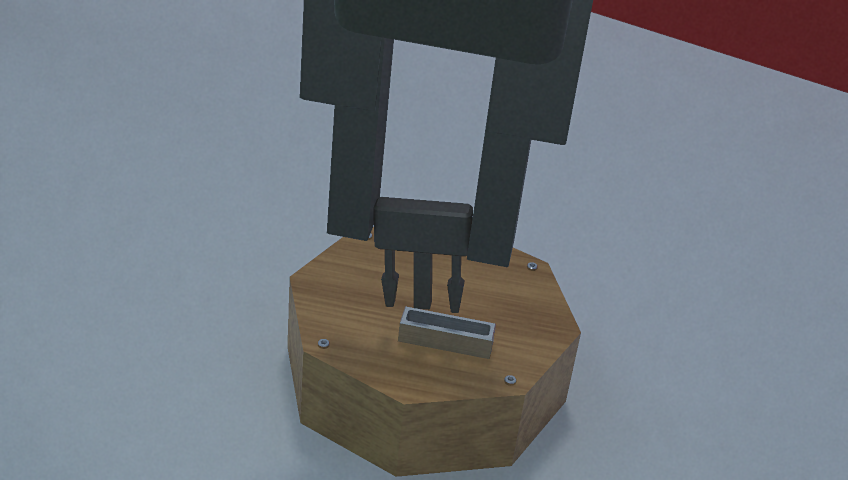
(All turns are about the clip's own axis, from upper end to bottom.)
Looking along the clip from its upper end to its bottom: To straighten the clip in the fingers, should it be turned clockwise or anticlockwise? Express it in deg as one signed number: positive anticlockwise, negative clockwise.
-2
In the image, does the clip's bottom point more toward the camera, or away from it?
away
